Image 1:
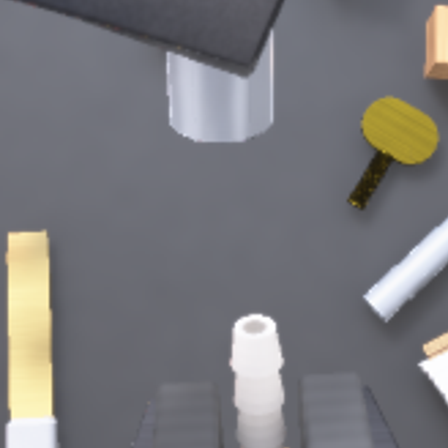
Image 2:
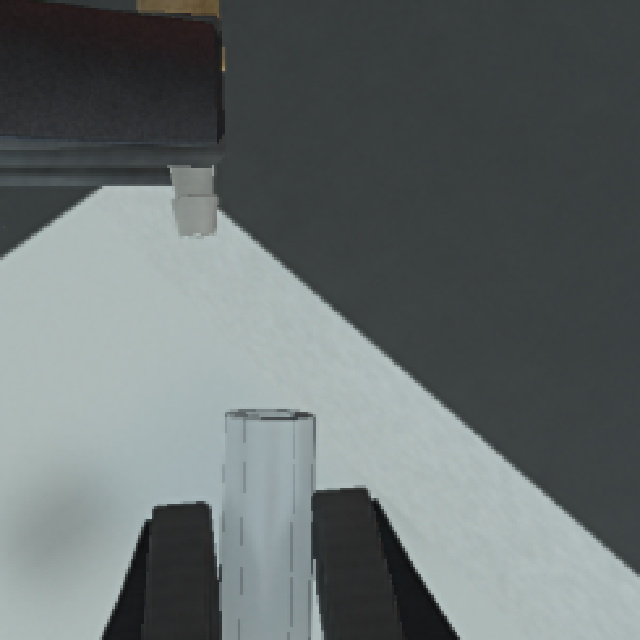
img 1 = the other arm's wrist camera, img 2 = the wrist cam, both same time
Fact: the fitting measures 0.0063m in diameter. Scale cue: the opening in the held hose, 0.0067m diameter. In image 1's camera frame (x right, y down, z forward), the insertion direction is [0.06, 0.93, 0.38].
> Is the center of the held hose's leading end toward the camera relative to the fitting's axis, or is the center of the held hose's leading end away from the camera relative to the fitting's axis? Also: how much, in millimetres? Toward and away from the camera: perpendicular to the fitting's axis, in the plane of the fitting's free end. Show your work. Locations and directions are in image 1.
Image 1: leading end at (221, 120), fitting at (254, 326)
Image 2: leading end at (270, 413), fitting at (197, 236)
Let g be the gap along the axis, d the offset away from image 1's camera, and s the offset to the right in image 1
s ≈ -2.3 mm
In image 1 it looks 24.2 mm out along the axis: 0.84 g + 0.54 d + 0.01 s = 24.2
In image 2 it looks 7.6 mm across the axis (right is positive): 0.98 d - 0.2 s = 7.6
Solving: g = 24.2 mm, d = 7.3 mm
Answer: Away, 7.3 mm
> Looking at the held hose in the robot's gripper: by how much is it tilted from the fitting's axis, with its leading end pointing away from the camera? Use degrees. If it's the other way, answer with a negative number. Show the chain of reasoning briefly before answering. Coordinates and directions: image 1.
If it were straight, the held hose would be seen about 69° from end-on
It's seen about 63° from end-on
Its tail end leans 69 - 63 = 6° toward the camera, so its leading end points away from the camera
Answer: +6
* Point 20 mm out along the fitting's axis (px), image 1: (245, 176)
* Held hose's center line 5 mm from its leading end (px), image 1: (220, 81)
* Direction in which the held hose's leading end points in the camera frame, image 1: [0.02, 0.88, 0.47]
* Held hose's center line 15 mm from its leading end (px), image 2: (267, 529)
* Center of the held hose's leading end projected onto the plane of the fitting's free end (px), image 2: (254, 231)
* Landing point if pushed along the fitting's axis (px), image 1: (234, 296)
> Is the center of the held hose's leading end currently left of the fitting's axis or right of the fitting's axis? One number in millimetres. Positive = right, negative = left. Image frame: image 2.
+7.6
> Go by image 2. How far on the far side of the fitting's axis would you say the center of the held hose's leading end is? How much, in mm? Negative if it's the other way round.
-0.5
